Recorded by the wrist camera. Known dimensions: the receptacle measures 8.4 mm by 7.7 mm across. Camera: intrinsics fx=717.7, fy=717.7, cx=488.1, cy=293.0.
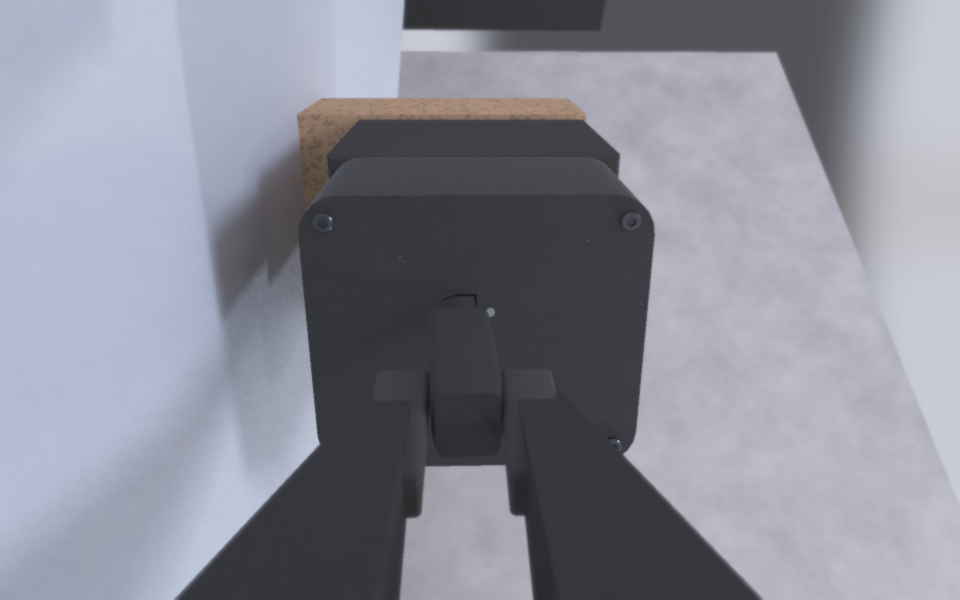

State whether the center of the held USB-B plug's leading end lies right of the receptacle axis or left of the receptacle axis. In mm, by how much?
Left, 1 mm
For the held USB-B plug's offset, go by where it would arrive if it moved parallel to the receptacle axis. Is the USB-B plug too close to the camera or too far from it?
Too close
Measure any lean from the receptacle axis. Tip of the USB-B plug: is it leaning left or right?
Left.
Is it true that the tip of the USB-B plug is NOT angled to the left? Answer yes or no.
no
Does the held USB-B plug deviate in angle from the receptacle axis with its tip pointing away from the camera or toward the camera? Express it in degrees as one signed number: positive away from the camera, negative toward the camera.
1
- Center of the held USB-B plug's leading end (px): [456, 313]
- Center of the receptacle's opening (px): [459, 312]
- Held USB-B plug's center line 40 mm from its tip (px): [466, 408]
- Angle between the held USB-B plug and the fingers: 3°
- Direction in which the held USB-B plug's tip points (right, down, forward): [-0.08, -0.35, 0.93]
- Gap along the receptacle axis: 4 mm
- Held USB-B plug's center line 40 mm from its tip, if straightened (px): [455, 411]
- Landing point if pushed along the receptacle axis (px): [456, 307]
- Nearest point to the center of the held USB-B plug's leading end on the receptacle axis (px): [459, 318]
